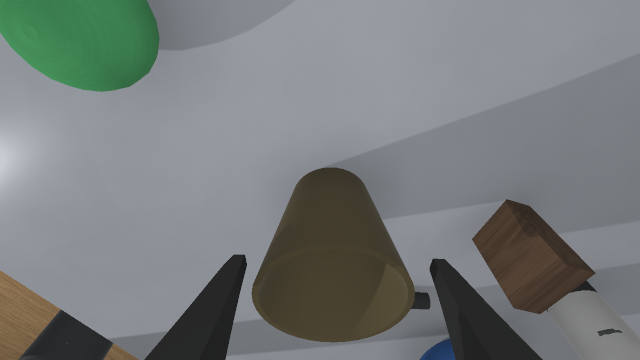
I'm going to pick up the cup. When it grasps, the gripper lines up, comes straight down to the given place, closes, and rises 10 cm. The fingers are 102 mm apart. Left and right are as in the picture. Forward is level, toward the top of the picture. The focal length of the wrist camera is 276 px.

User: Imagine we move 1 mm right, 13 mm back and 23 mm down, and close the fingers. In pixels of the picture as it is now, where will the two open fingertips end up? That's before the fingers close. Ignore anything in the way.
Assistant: (259, 245) and (417, 248)

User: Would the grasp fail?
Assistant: No
